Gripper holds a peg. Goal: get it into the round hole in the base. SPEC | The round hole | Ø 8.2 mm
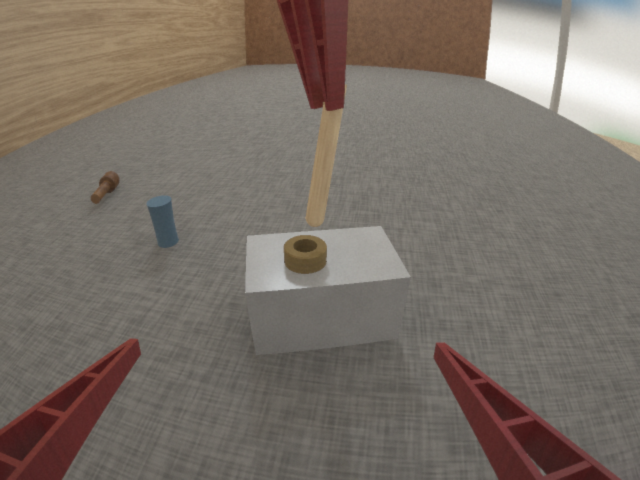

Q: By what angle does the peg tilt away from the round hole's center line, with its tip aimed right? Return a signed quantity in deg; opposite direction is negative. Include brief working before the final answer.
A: Tip at (313, 226)
30 mm back along its center line: (328, 136)
If it were straight, that would be at (313, 138)
The difference has a component of 15.4 px right
At about 3.33 px/mm, that's 15.4 / 3.33 = 4.6 mm
Its back end leans asin(4.6 / 30) = 9° that way, so its tip points left
Final answer: -9
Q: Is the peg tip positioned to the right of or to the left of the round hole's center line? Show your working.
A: Tip at (313, 226), round hole at (305, 245)
Gap along the axis ≈ 6.4 mm
Pushed straight in, it lands at (313, 242)
Its miss has a component of 8.5 px right
Scale that way ≈ 2.96 px/mm
Offset = 8.5 / 2.96 = 2.9 mm
Final answer: Right
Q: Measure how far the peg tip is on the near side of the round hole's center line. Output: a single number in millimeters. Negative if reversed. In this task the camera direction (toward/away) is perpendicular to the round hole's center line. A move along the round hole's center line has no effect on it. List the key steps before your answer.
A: Tip at (313, 226), round hole at (305, 245)
Gap along the axis ≈ 6.4 mm
Pushed straight in, it lands at (313, 242)
Its miss has a component of 2.8 px to the far side
Scale that way ≈ 1.6 px/mm
Offset = 2.8 / 1.6 = 1.7 mm
Final answer: -1.7
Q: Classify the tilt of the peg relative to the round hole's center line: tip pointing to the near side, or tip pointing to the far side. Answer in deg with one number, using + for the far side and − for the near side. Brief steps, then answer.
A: If it were straight, the peg would be seen about 60° from end-on
It's seen about 70° from end-on
Its back end leans 70 - 60 = 10° to the far side, so its tip points to the near side
Final answer: -10
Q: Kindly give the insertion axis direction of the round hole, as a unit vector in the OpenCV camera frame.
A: [-0.01, 0.85, 0.53]
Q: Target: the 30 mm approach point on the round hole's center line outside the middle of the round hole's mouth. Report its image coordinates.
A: (303, 160)
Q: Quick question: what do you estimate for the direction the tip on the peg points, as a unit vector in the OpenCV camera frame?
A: [-0.16, 0.91, 0.38]
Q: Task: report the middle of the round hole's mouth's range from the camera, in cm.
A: 11.9 cm
